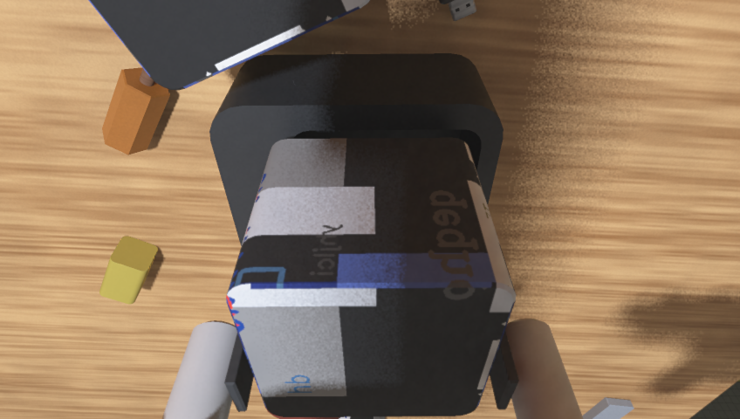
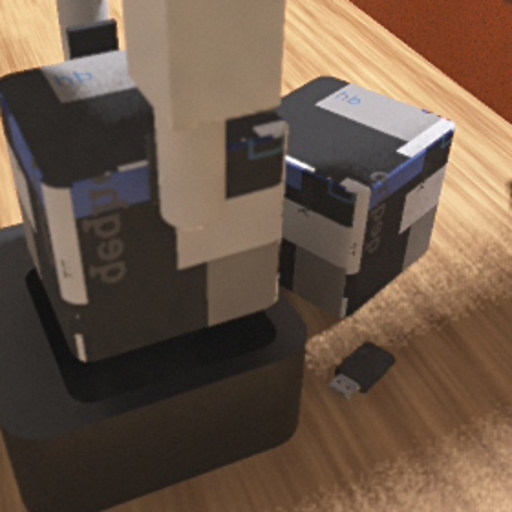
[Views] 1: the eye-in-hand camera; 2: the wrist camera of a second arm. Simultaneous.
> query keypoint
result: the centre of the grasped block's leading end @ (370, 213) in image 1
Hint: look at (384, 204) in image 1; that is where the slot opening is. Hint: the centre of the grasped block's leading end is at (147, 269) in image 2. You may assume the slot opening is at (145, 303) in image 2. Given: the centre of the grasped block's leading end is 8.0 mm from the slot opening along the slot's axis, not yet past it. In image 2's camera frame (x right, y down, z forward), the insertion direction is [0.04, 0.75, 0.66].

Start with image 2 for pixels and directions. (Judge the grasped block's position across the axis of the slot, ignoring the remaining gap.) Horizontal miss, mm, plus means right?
1.5 mm
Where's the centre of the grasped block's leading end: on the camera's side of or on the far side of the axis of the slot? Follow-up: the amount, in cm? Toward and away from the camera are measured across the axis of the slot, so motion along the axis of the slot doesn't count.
0.59 cm to the far side
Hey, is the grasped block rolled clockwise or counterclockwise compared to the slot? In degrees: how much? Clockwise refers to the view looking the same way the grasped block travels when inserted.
0°
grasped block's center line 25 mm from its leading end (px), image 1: (370, 269)
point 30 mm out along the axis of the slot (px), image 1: (387, 269)
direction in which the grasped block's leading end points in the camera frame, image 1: [0.00, -0.66, 0.75]
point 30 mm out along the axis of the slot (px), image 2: (137, 221)
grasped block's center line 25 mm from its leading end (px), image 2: (141, 200)
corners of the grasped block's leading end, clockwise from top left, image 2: (27, 240), (199, 194), (281, 303), (80, 366)
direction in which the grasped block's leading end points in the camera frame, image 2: [0.04, 0.75, 0.66]
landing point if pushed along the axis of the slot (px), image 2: (148, 290)
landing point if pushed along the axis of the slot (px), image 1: (370, 198)
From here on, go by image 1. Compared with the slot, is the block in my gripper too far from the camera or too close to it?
It's too close to the camera.
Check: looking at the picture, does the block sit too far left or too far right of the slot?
Too far left
